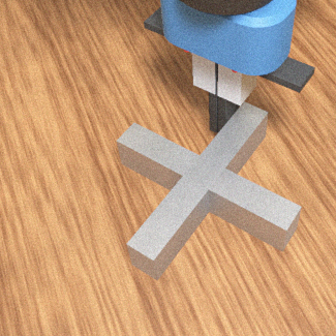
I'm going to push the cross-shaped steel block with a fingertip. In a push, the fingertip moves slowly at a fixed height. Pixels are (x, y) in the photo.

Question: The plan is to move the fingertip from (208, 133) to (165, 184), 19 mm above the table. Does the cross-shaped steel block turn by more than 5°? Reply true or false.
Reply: true
